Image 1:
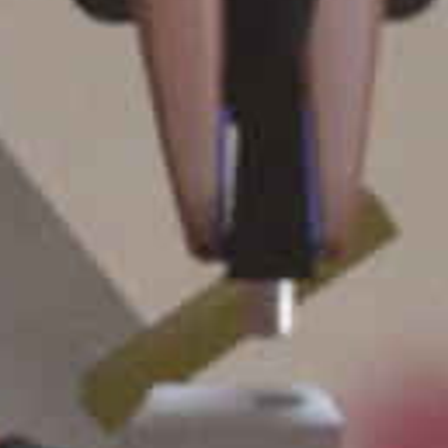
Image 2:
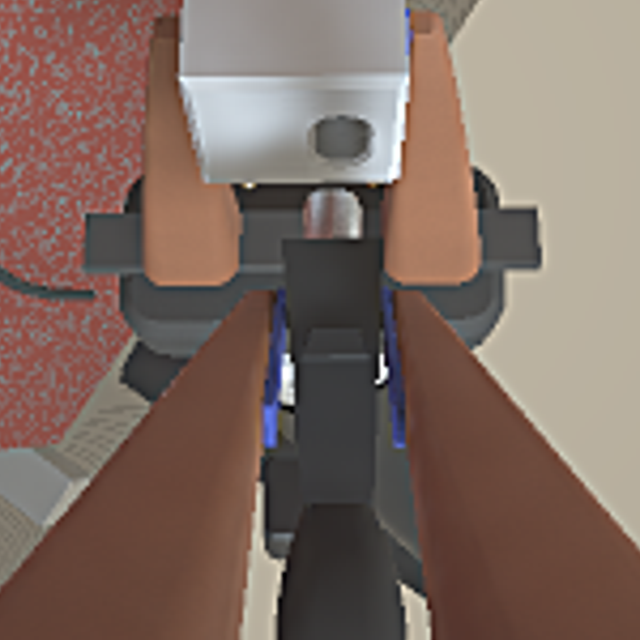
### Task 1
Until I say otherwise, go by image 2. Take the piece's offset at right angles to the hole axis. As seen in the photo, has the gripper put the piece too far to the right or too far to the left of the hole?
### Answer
It has put it too far to the left.
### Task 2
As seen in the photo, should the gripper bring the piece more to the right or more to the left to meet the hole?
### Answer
It should bring it more to the right.
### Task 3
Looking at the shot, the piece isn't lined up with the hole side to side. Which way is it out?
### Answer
Left
